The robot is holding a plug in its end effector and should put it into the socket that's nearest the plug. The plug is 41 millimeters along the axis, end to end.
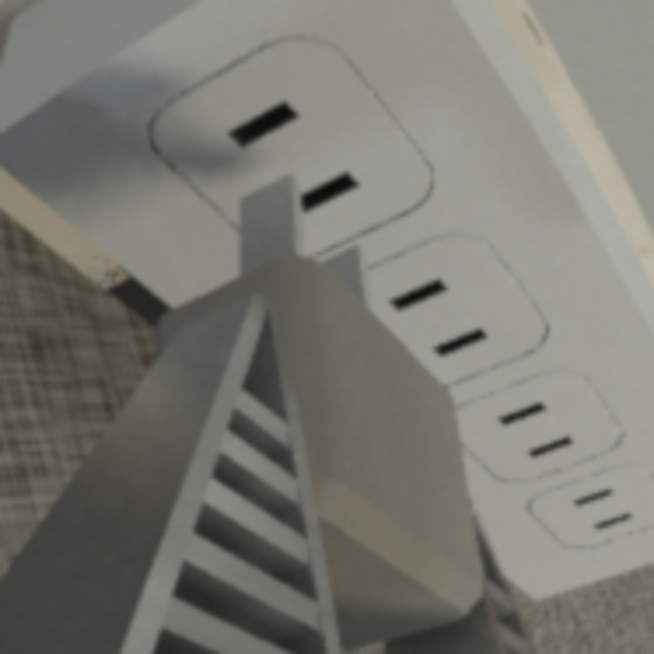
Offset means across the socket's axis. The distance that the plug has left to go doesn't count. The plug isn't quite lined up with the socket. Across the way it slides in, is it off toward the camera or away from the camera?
toward
